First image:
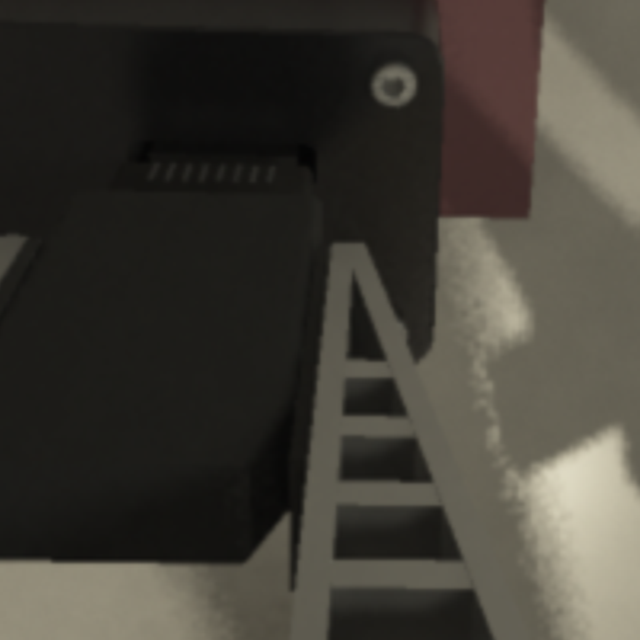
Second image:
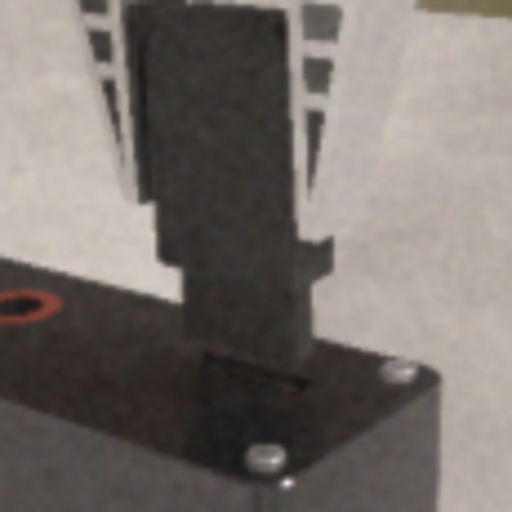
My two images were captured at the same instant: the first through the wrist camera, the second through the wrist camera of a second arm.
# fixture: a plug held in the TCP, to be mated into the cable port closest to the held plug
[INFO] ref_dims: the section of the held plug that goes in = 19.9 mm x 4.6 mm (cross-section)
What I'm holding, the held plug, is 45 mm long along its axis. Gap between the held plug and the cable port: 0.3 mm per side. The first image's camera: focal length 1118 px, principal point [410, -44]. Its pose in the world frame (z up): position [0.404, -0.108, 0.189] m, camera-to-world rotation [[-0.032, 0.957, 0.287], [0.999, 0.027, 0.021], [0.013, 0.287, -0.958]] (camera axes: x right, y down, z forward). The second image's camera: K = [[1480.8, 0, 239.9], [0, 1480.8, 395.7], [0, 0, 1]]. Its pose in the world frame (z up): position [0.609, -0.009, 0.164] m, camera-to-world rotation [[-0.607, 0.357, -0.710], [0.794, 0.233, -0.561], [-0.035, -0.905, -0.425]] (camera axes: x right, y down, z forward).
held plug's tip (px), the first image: [216, 183]
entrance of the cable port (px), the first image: [222, 164]
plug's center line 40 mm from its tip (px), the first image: [128, 457]
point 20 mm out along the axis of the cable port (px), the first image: [189, 266]
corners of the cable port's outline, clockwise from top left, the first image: [126, 140], [316, 144], [316, 188], [127, 183]
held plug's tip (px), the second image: [247, 343]
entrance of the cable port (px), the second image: [248, 371]
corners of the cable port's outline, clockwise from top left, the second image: [179, 361], [202, 349], [319, 381], [297, 395]
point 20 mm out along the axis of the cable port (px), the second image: [243, 234]
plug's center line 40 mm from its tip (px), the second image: [236, 52]
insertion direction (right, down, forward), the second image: [0.03, 0.90, 0.43]
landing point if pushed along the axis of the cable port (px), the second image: [248, 371]
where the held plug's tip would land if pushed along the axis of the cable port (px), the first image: [222, 164]

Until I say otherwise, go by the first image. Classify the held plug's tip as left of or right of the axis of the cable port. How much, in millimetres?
0 mm
